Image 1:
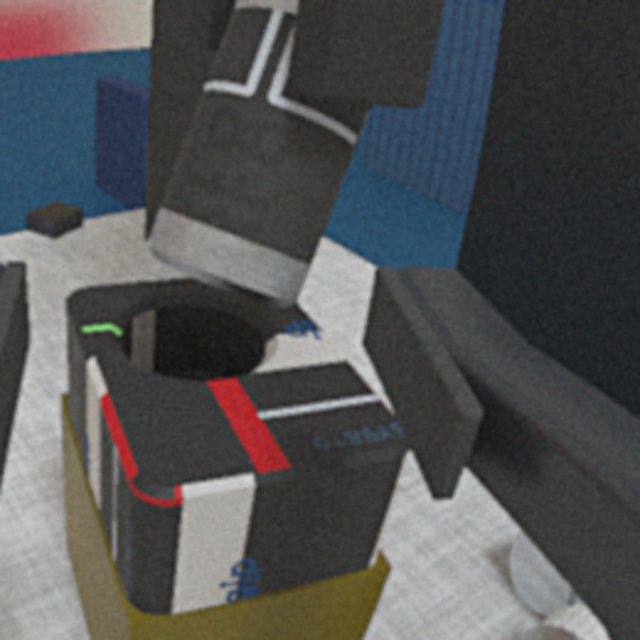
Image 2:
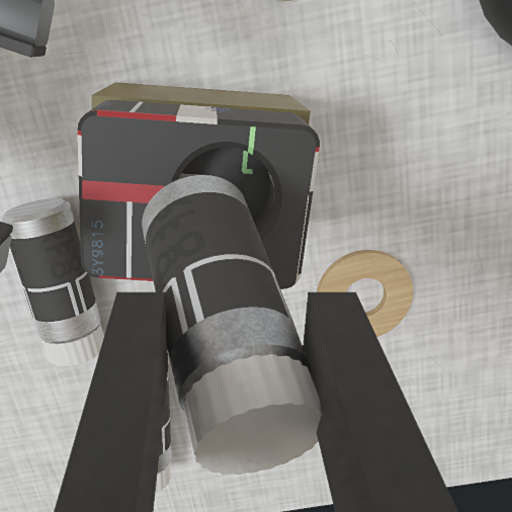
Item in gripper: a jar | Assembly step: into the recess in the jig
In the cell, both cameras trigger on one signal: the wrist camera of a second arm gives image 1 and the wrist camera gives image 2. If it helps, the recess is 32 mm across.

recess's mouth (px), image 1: x=194, y=333
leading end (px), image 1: x=219, y=281
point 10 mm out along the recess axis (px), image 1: x=197, y=292
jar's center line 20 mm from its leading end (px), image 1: x=255, y=184
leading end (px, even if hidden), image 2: x=193, y=215
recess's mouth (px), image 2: x=225, y=199
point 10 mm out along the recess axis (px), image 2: x=226, y=208
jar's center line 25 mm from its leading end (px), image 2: x=212, y=276
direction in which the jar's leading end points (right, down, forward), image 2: [-0.21, -0.75, 0.63]
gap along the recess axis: 17 mm
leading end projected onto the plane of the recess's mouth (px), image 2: x=194, y=200
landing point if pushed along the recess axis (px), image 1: x=212, y=357

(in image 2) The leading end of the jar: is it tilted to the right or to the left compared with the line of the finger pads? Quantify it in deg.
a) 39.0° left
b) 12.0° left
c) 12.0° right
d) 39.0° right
b

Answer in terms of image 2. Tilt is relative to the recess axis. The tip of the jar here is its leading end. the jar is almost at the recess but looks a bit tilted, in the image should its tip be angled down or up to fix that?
its tip should be angled down.

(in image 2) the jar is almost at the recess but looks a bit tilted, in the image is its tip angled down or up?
its tip is angled up.

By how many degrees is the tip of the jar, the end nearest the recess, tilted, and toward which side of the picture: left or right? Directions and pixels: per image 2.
11.9° to the left

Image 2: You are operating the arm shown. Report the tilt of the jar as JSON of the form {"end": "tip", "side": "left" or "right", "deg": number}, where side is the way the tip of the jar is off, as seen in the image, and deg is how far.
{"end": "tip", "side": "left", "deg": 11.9}
